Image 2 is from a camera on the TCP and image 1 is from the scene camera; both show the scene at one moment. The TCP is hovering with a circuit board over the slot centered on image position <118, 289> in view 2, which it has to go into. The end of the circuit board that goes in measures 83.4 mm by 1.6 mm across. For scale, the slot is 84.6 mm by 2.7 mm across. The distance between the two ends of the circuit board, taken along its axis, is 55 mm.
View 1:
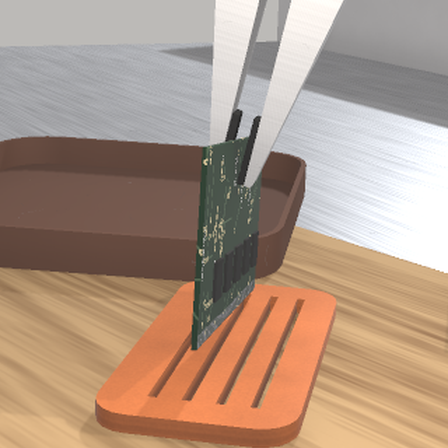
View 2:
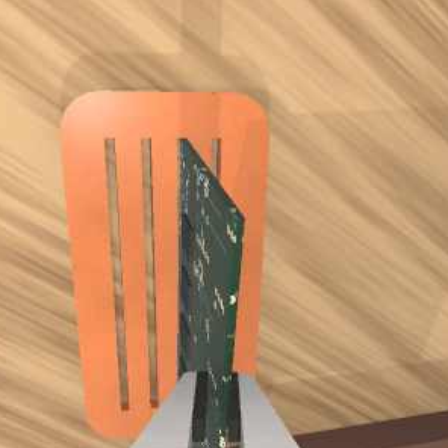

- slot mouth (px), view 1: (281, 346)
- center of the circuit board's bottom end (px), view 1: (226, 315)
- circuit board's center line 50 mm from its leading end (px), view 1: (236, 156)
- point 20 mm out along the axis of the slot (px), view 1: (284, 286)
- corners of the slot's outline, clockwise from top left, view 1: (297, 299), (304, 300), (260, 407), (250, 406)
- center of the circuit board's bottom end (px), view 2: (180, 289)
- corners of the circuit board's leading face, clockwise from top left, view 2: (180, 146), (186, 146), (181, 397), (176, 398)
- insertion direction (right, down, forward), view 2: [-0.20, -0.41, 0.89]
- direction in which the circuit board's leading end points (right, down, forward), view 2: [-0.20, -0.54, 0.82]
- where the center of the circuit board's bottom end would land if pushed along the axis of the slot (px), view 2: (175, 279)
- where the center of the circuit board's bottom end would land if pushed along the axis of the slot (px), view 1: (225, 343)

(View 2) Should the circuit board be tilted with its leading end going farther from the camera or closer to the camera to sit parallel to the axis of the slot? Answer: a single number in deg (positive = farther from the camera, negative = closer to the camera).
8

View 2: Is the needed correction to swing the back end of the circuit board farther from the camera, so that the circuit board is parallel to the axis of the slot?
no

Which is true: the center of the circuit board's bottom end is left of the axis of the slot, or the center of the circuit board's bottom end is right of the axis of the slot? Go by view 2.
right

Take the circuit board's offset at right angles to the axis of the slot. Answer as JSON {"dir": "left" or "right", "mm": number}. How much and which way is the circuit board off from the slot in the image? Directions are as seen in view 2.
{"dir": "right", "mm": 17.3}

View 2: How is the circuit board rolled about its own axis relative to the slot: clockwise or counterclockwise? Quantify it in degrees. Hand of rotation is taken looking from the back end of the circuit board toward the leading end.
0 degrees

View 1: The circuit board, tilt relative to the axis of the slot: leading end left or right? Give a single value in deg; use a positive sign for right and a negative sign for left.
-1
